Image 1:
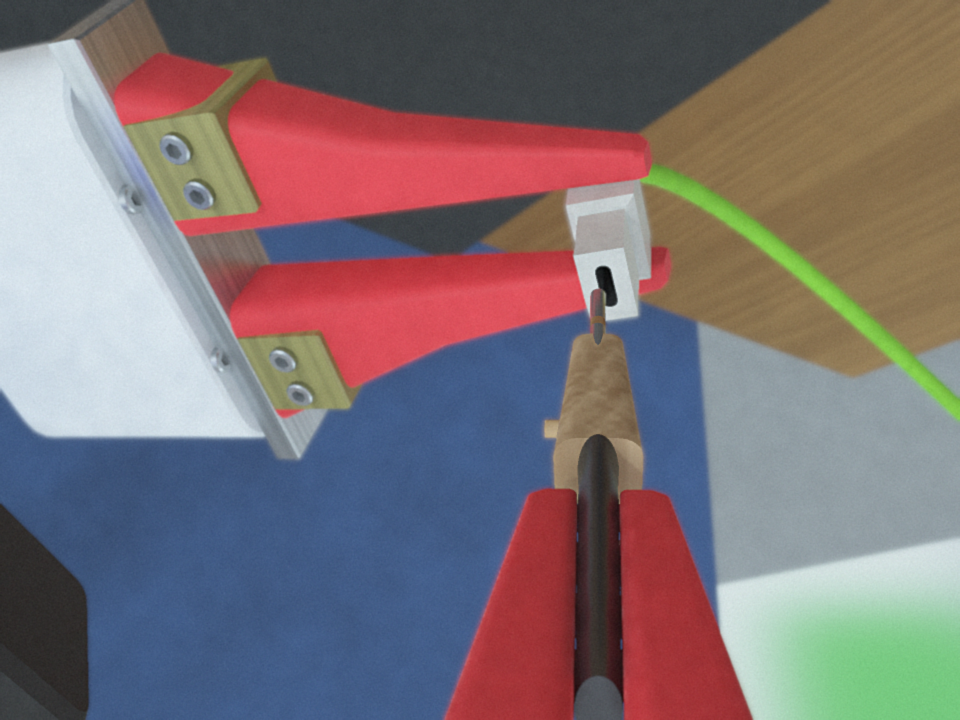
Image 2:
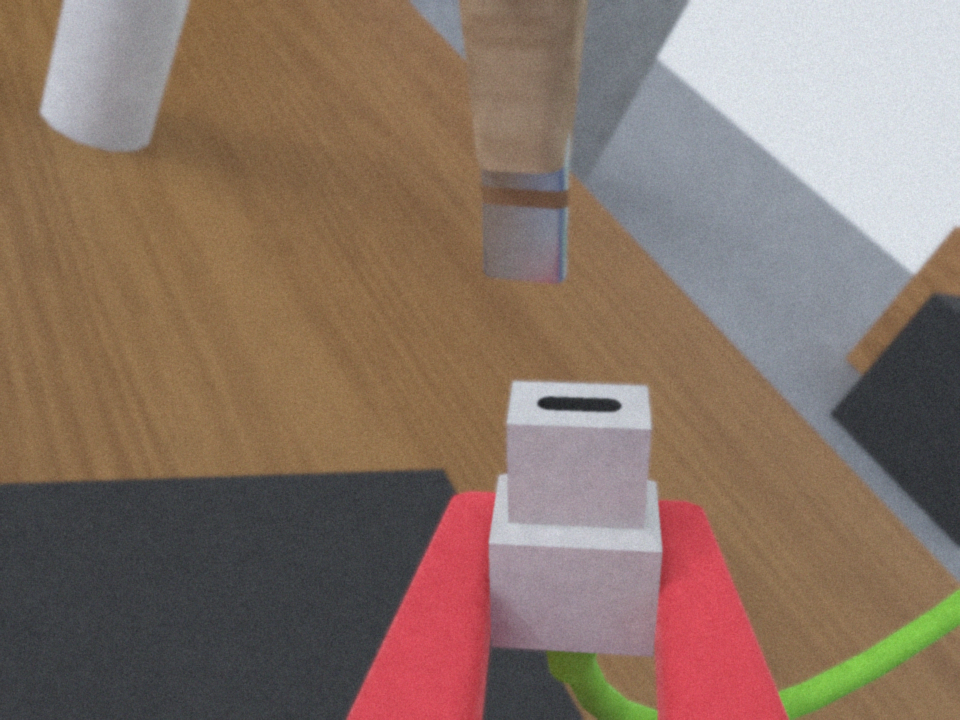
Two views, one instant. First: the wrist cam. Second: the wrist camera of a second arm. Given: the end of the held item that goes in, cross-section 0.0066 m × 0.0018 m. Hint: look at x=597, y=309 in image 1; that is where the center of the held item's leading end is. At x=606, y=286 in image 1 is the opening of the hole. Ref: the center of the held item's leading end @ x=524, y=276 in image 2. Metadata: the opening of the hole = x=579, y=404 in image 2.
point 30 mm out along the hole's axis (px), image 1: x=598, y=440
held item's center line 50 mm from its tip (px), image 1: x=598, y=658
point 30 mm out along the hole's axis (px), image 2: x=590, y=22
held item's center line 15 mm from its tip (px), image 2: x=524, y=76
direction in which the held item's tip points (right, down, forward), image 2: [0.02, 0.89, 0.45]
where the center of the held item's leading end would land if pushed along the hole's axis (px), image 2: x=524, y=401
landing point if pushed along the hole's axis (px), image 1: x=601, y=259

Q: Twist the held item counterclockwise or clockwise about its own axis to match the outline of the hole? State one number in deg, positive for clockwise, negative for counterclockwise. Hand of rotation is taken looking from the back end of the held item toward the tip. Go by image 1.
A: -11

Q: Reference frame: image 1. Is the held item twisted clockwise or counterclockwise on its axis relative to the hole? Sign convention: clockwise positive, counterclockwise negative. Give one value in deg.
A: 11

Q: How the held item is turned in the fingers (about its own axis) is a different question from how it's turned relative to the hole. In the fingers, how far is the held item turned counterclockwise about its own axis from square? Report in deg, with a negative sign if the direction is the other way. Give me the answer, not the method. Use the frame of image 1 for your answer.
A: 0

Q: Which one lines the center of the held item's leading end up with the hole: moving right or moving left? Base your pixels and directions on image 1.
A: right

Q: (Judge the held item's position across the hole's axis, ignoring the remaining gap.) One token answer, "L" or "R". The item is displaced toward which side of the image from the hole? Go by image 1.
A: L

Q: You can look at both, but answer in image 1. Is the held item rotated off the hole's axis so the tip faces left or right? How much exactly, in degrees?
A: left, 2°

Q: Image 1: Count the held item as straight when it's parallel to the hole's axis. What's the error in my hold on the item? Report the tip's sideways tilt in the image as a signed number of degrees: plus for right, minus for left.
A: -2°

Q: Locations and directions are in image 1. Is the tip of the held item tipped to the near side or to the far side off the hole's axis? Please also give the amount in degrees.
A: far side, 1°

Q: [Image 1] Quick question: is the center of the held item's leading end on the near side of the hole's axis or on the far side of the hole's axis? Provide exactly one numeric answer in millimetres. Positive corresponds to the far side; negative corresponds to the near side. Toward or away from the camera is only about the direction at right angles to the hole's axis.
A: -4
